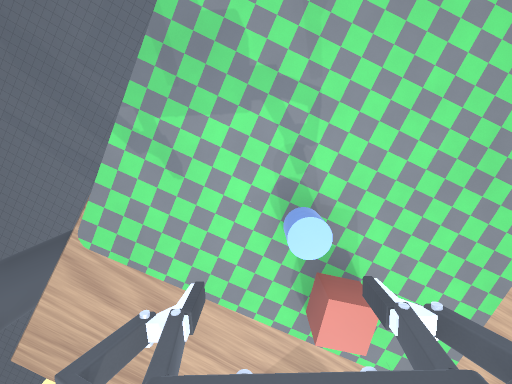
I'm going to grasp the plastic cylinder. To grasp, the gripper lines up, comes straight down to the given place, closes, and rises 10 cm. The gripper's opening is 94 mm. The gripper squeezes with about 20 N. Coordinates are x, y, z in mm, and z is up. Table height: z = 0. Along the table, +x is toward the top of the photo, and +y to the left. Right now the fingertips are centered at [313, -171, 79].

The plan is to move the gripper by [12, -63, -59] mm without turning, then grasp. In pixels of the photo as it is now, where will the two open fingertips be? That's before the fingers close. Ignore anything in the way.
[296, 237] and [411, 233]

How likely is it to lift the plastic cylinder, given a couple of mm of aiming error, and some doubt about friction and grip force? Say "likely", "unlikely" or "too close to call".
unlikely
